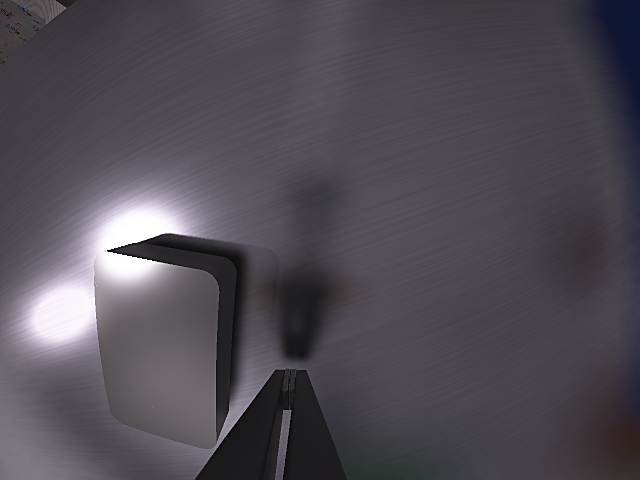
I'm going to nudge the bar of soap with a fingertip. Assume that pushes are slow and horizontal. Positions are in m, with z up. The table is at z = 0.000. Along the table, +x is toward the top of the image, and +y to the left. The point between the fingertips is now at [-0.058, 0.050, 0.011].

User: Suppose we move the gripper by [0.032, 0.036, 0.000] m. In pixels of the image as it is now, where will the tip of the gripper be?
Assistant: [194, 301]

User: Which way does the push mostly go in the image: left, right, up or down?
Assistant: left

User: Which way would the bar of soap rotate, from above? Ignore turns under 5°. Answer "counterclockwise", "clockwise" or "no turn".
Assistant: counterclockwise
